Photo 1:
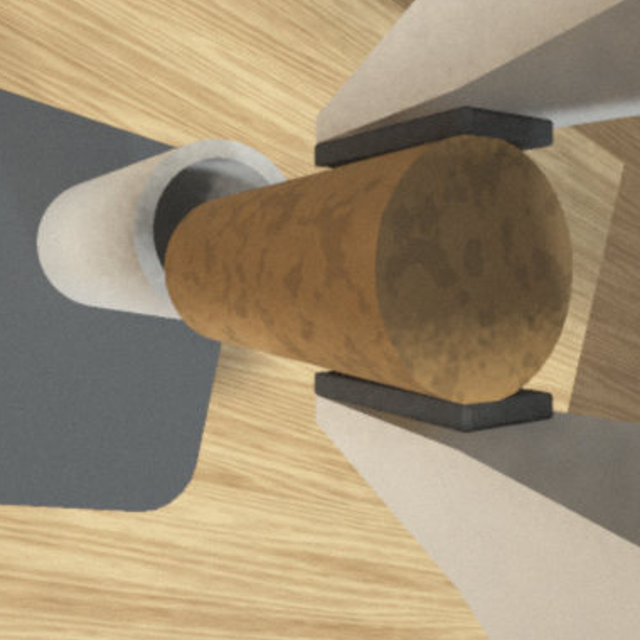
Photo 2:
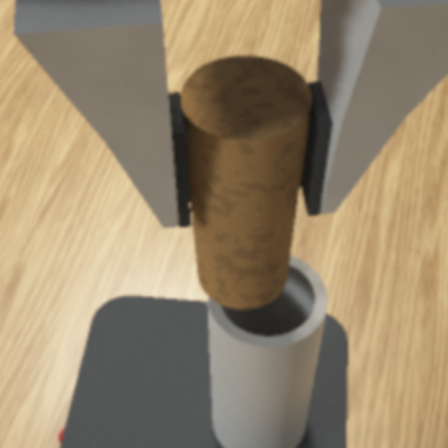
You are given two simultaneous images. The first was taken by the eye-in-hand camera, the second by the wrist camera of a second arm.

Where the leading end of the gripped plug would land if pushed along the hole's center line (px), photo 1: (211, 269)
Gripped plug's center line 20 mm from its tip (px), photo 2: (243, 206)
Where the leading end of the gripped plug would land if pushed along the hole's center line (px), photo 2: (242, 292)
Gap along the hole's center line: 7.0 mm

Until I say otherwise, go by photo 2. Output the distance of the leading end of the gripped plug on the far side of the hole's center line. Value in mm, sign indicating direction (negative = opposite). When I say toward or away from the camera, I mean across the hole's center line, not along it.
0.9
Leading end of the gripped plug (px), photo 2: (242, 272)
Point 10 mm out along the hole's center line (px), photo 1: (256, 228)
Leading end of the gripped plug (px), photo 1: (233, 269)
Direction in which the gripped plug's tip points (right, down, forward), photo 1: [-0.52, 0.00, 0.86]
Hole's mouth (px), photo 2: (267, 296)
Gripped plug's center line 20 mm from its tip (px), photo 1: (312, 269)
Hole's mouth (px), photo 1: (223, 231)
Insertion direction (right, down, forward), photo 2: [0.00, 0.56, 0.83]

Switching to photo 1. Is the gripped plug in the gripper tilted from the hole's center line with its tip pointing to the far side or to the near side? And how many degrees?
1° to the far side
